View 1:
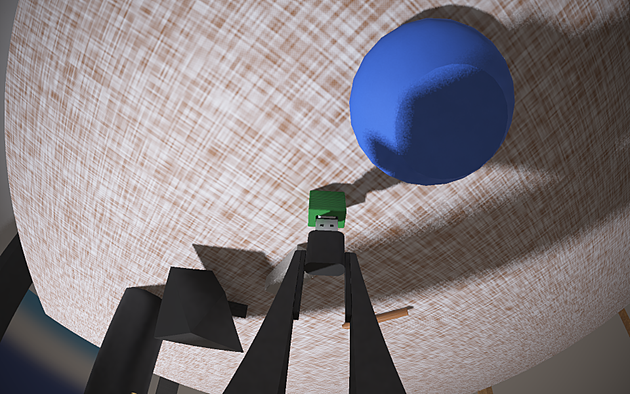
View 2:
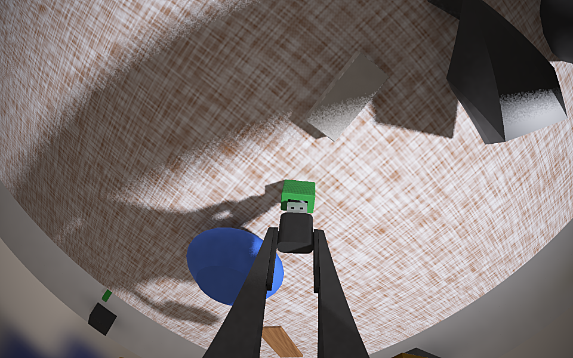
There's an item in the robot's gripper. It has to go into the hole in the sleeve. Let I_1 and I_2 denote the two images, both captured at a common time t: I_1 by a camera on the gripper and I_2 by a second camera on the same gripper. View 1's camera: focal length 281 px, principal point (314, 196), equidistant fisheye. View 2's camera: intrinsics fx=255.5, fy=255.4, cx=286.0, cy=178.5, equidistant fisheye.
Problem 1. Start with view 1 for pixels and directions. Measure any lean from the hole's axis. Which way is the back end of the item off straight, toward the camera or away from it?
Toward the camera, by 5°.
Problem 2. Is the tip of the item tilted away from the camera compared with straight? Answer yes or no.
yes
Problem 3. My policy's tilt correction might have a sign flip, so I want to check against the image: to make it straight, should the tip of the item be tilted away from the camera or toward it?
The tip should be tilted toward the camera.
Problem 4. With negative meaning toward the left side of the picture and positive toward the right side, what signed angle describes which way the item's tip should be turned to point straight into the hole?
-2°
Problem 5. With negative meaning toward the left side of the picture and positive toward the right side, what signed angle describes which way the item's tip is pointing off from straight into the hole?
+2°
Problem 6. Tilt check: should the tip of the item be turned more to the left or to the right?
left
